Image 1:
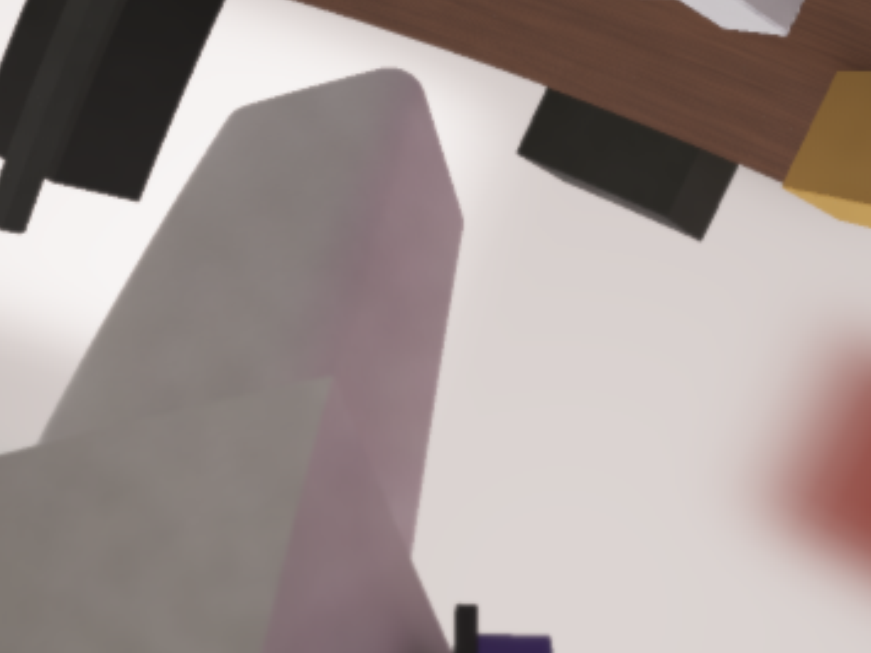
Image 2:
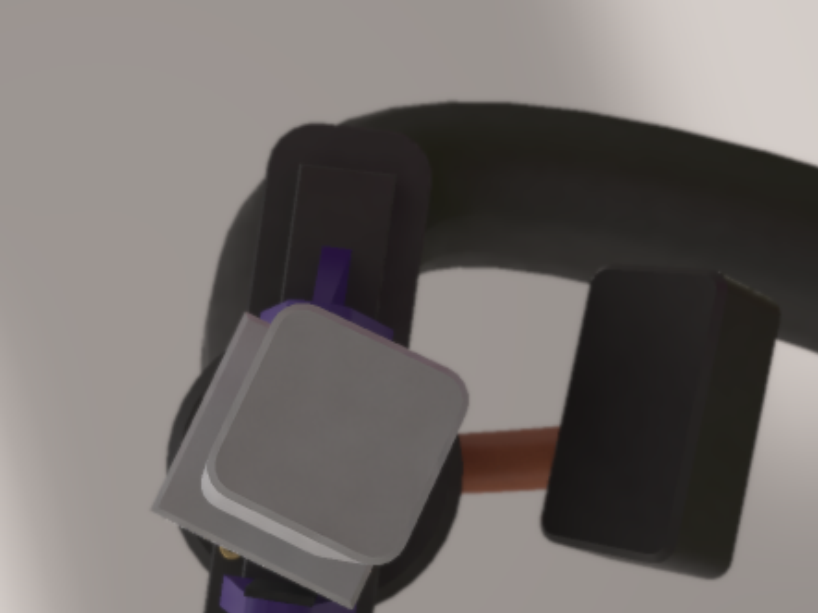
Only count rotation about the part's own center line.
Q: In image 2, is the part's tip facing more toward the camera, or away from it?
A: Toward
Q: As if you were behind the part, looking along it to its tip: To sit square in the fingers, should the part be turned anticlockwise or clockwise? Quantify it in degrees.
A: Clockwise, 17°
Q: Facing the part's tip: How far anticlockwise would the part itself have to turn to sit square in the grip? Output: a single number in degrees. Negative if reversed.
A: 17
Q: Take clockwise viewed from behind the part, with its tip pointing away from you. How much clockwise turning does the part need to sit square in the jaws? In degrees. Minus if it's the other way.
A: 17
